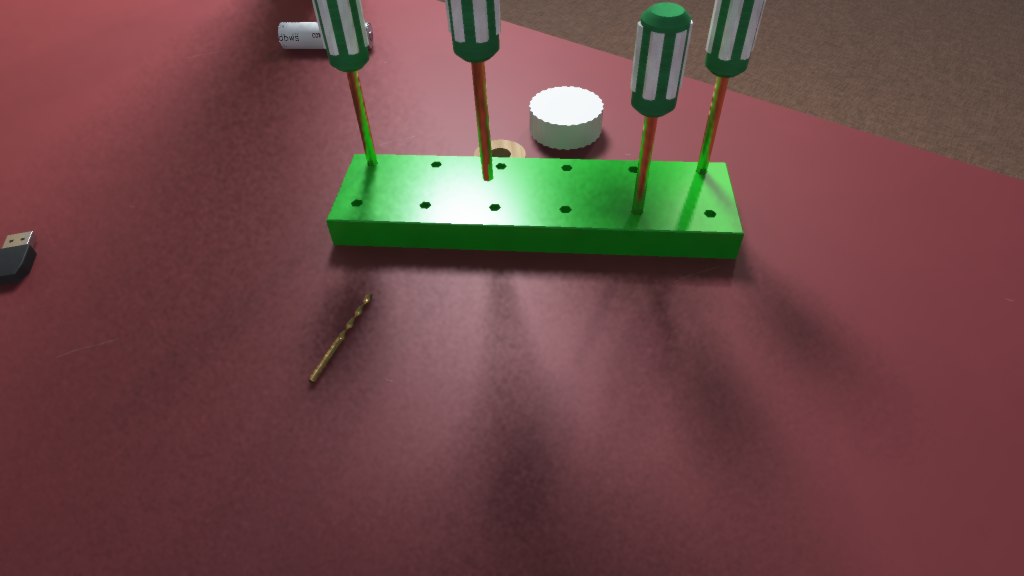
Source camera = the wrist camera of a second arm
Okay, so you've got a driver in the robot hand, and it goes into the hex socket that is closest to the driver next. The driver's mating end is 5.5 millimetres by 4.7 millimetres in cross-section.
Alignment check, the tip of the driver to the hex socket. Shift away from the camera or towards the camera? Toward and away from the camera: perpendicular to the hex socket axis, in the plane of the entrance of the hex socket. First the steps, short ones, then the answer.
Bottom at (488, 178), hex socket at (494, 207)
Gap along the axis ≈ 16.5 mm
Pushed straight in, it lands at (489, 205)
Its miss has a component of 1.9 px away from the camera
Scale that way ≈ 1.29 px/mm
Offset = 1.9 / 1.29 = 1.5 mm
Answer: Towards
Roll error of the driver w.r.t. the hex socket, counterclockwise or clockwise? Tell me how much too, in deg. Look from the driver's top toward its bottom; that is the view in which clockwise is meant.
Hard to tell from this view: somewhere between 29 degrees clockwise and 4 degrees counterclockwise. A closer look or another angle would help.
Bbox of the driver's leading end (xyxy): [482, 175, 493, 181]
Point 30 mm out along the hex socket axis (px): (491, 156)
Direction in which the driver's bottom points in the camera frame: [0.04, 0.68, 0.73]
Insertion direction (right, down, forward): [0.03, 0.69, 0.73]
